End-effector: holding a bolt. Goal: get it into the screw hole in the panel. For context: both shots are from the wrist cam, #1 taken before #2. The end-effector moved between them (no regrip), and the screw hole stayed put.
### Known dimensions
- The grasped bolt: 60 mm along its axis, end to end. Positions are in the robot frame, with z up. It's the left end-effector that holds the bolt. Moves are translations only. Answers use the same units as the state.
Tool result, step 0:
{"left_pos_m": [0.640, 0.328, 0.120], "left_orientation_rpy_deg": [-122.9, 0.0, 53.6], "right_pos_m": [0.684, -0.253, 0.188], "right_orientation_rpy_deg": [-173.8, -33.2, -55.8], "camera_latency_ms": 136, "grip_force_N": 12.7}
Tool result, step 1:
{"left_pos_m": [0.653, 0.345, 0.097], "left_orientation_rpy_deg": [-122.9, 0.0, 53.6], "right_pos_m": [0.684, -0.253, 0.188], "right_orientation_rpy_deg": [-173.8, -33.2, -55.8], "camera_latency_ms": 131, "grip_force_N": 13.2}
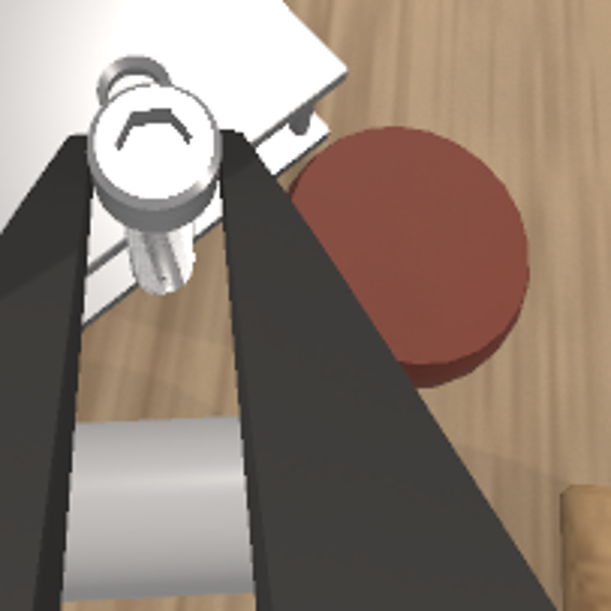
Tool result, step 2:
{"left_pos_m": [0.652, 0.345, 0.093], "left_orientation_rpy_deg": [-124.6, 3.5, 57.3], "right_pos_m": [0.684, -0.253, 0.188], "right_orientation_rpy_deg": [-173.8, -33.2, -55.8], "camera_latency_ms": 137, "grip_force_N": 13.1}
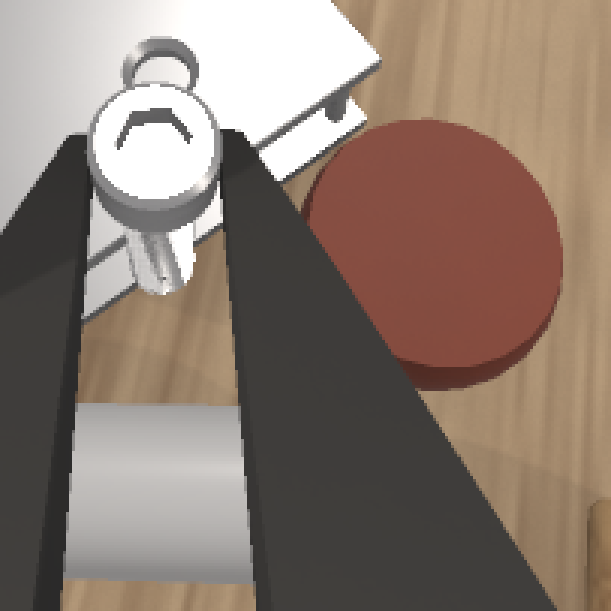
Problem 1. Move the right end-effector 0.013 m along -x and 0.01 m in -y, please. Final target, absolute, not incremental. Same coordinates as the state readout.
[0.671, -0.263, 0.188]
